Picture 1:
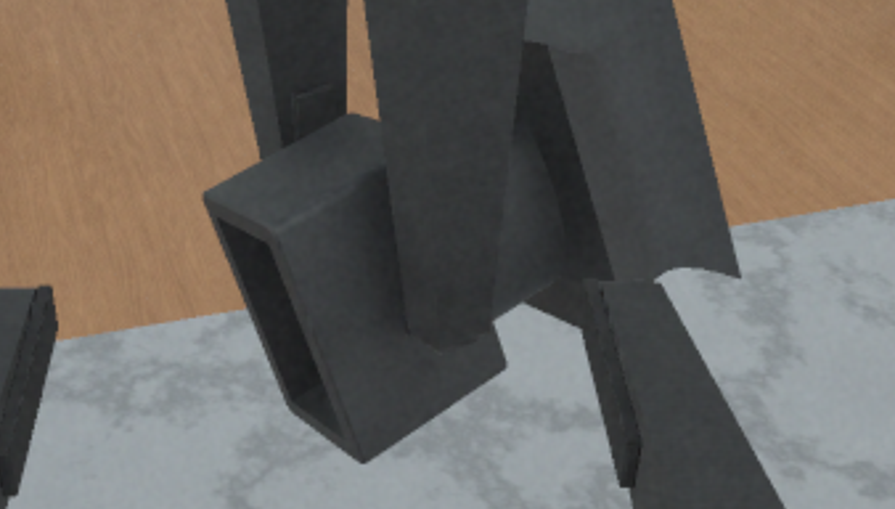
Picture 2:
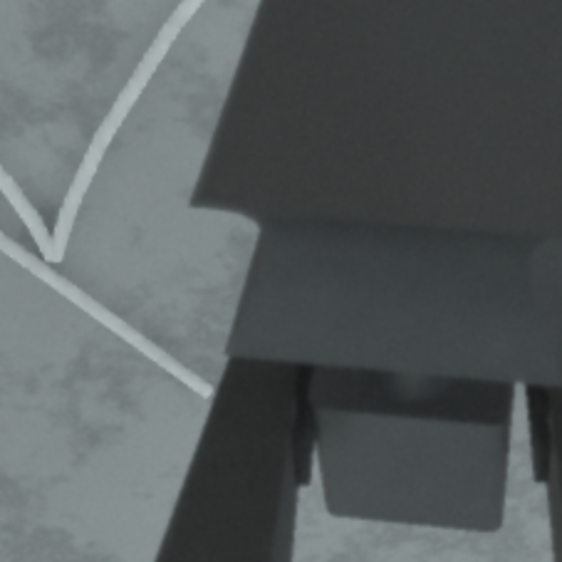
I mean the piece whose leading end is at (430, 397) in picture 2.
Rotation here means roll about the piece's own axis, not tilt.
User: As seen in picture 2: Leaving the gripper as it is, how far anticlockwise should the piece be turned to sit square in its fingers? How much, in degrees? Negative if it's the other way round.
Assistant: 8

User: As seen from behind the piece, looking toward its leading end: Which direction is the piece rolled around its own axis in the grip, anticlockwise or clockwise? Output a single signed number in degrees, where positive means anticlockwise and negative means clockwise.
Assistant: -8
